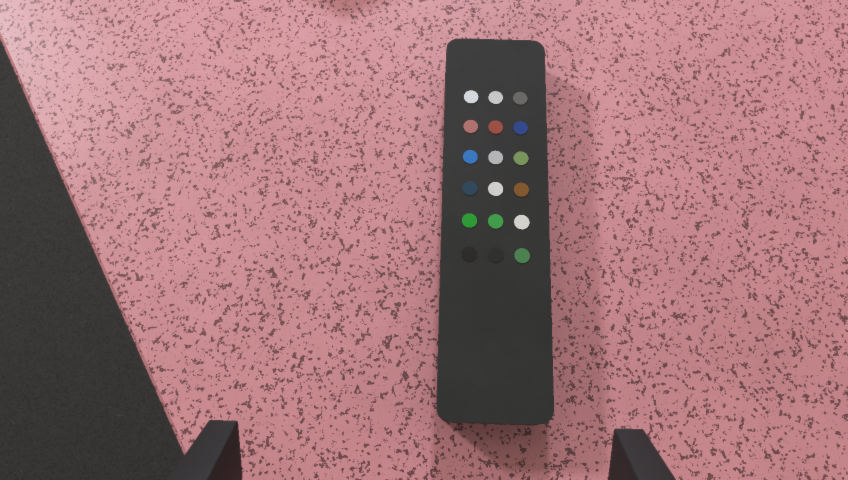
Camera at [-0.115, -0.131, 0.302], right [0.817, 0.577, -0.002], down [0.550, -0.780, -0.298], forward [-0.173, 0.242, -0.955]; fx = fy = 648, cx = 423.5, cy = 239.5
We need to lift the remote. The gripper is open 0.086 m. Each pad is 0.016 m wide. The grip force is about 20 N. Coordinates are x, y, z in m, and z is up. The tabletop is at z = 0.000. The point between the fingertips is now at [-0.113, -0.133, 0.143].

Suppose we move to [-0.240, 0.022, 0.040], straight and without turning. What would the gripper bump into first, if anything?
Nothing

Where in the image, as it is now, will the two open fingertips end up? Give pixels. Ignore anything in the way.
[306, 6] and [486, 9]

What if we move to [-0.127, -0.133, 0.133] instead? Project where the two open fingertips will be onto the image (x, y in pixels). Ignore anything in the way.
[209, 416] and [551, 423]

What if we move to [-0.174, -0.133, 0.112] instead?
[110, 324] and [402, 329]

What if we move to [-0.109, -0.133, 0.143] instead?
[256, 462] and [628, 470]

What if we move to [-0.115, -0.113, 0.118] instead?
[308, 383] and [619, 390]

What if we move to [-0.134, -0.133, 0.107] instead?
[220, 405] and [514, 411]

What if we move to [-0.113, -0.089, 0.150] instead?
[351, 292] and [712, 299]

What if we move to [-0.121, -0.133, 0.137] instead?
[224, 431] and [576, 438]
